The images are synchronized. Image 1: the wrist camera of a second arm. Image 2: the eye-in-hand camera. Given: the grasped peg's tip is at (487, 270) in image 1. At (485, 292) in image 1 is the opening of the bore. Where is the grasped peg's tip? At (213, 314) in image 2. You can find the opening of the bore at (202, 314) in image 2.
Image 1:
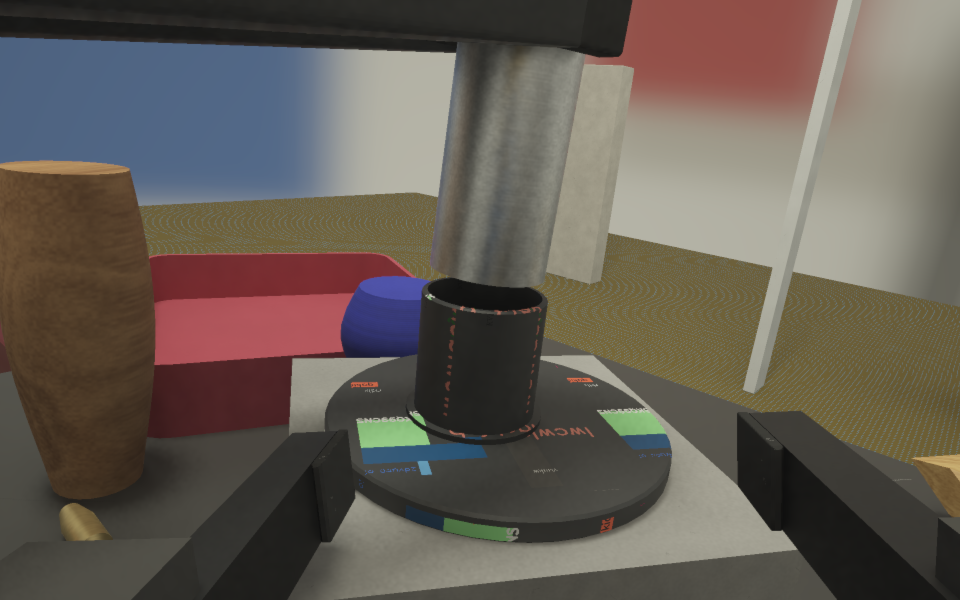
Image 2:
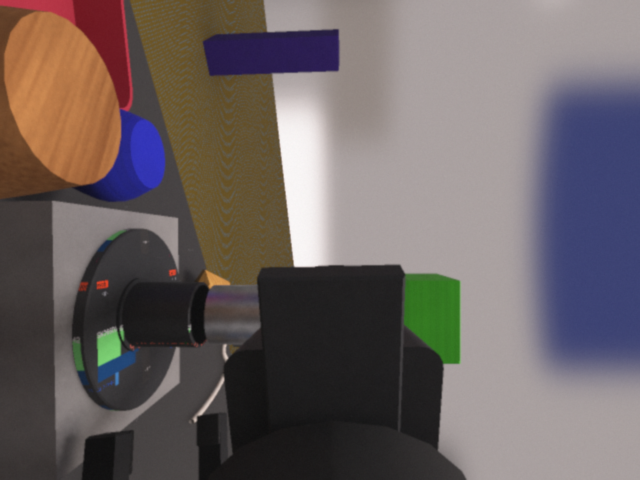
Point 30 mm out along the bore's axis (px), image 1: (498, 163)
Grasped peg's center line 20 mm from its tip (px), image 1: (500, 184)
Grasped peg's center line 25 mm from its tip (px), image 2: (267, 314)
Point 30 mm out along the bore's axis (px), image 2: (265, 314)
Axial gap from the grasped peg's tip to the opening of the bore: 5.5 mm
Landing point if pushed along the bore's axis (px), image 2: (202, 314)
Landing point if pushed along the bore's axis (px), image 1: (484, 292)
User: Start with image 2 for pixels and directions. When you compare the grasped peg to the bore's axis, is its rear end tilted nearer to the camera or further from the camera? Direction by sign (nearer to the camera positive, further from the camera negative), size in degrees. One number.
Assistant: -3
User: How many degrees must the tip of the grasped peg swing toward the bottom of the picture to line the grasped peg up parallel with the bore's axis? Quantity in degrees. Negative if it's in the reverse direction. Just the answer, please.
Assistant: 0
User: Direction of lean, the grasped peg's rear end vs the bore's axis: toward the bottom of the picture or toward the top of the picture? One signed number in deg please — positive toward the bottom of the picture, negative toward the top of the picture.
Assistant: 0
